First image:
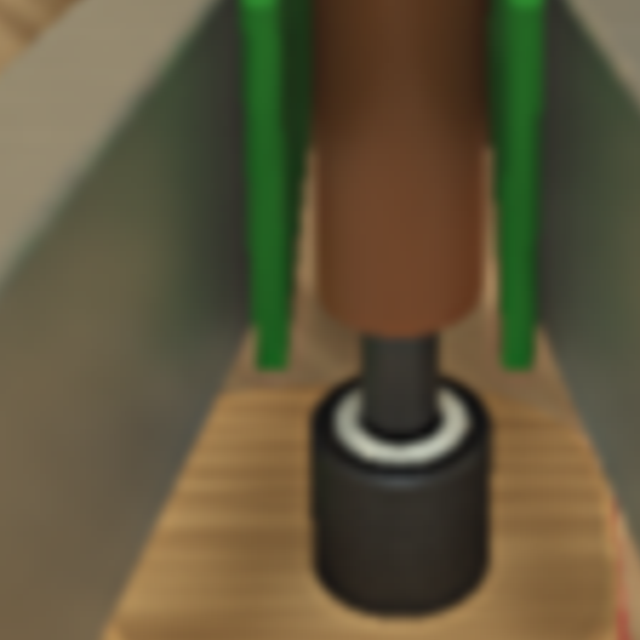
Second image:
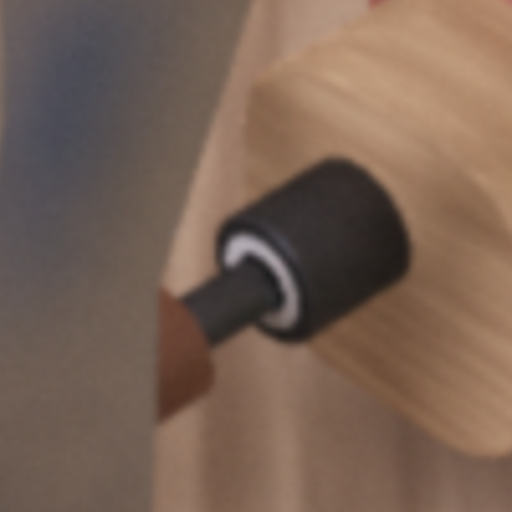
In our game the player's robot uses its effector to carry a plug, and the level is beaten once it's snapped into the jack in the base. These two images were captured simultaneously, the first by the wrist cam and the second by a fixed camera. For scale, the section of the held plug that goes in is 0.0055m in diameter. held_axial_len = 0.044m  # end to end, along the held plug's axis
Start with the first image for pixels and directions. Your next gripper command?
It's lined up and straight, so slide it straight in.
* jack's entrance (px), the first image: (400, 419)
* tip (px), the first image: (399, 419)
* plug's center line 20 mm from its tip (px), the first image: (400, 171)
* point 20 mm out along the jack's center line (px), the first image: (400, 172)
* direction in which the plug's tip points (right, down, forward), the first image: [-0.01, 0.92, 0.39]
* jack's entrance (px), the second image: (262, 282)
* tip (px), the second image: (261, 282)
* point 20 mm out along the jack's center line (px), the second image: (91, 389)
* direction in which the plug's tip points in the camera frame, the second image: [0.76, -0.45, 0.46]
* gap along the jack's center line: 0.0 cm
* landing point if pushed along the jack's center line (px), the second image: (262, 281)
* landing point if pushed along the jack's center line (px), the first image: (399, 421)
